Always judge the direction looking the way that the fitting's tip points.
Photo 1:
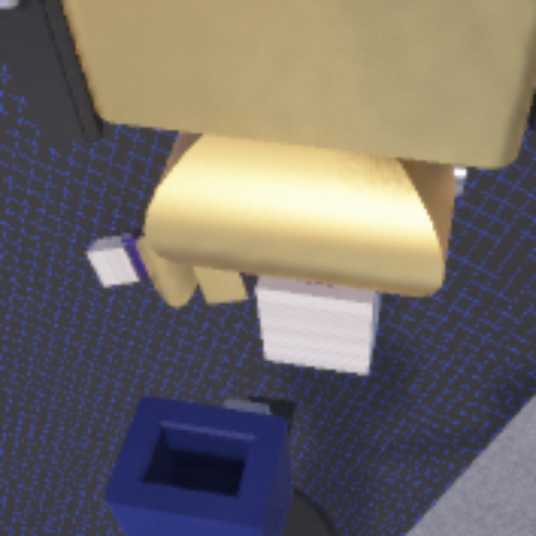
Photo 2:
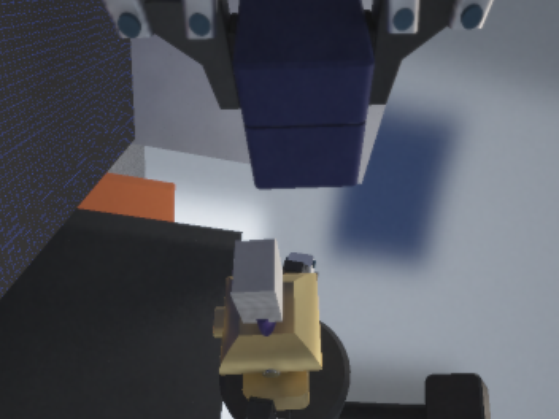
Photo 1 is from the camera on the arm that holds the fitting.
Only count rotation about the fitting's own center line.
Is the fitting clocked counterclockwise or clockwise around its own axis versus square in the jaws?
Clockwise
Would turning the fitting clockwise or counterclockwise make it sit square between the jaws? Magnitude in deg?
Counterclockwise, 12°
